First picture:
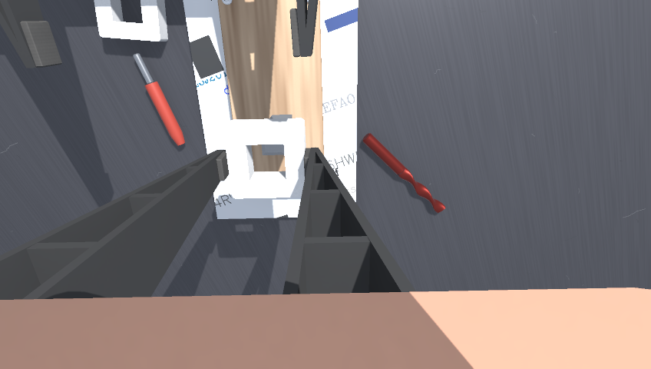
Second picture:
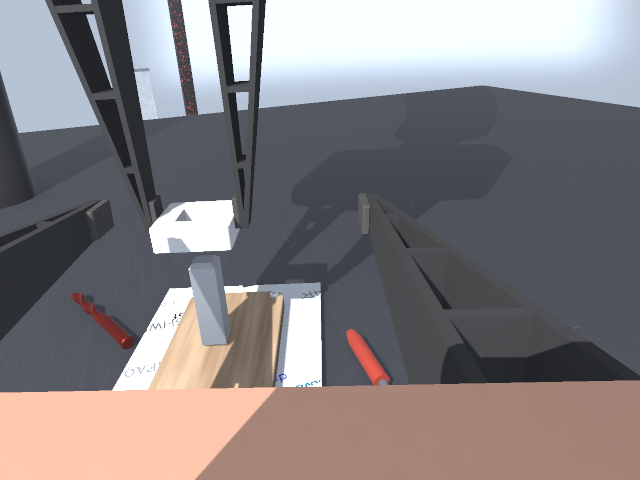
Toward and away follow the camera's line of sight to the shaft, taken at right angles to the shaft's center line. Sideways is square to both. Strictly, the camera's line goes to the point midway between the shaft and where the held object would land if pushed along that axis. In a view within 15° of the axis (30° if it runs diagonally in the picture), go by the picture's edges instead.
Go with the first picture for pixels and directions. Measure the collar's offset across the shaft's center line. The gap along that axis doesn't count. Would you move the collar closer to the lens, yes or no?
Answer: Yes
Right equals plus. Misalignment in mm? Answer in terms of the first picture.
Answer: 0.9 mm
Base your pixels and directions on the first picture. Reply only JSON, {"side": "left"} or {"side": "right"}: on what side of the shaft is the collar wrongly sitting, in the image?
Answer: {"side": "right"}
